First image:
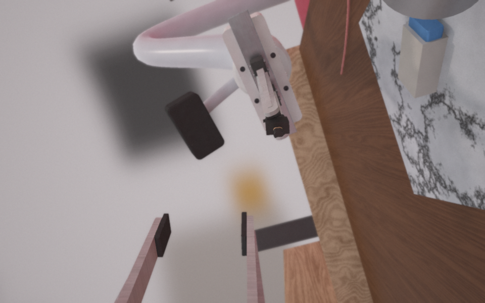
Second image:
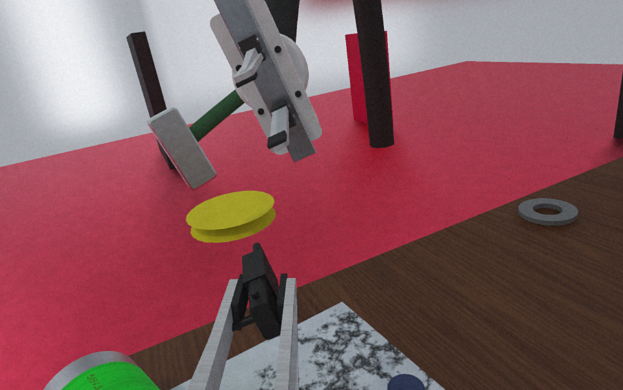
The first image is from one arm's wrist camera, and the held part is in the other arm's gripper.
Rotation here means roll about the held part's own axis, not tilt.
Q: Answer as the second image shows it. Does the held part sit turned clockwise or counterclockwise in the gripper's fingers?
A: counterclockwise
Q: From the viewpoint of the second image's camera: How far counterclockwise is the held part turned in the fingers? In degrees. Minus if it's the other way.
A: 18.8
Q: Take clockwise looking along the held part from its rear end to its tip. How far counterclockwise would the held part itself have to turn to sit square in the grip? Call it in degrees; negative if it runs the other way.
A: -18.8
